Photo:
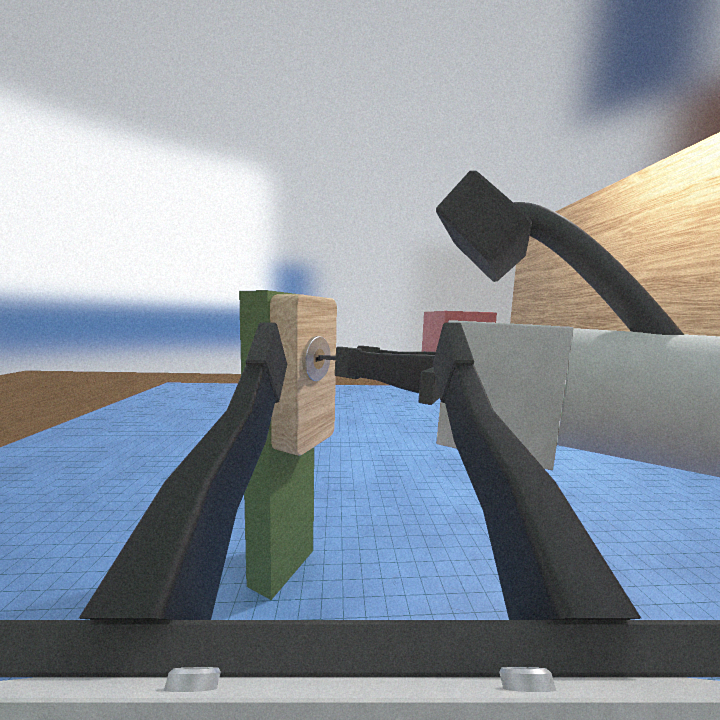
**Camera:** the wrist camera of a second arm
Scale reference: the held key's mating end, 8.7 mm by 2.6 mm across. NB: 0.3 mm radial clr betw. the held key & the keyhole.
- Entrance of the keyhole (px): [319, 358]
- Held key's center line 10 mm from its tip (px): [331, 357]
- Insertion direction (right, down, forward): [-0.90, -0.09, 0.43]
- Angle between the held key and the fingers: 3 degrees
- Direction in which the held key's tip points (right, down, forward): [-0.90, -0.06, 0.42]
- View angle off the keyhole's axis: 57 degrees
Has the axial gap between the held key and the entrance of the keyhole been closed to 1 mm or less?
Yes
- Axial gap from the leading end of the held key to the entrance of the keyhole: 0 mm
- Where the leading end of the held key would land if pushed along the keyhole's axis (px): [319, 356]
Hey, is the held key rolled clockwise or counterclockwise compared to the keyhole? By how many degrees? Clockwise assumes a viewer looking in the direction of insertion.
Hard to tell from this view: somewhere between 21 degrees clockwise and 15 degrees counterclockwise. I'd look again from closer, or from another side.
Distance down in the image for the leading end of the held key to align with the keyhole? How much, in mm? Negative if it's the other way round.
2
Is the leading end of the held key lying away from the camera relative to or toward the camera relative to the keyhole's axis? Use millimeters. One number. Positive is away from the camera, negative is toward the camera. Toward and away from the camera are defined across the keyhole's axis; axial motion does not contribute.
0
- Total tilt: 1 degree
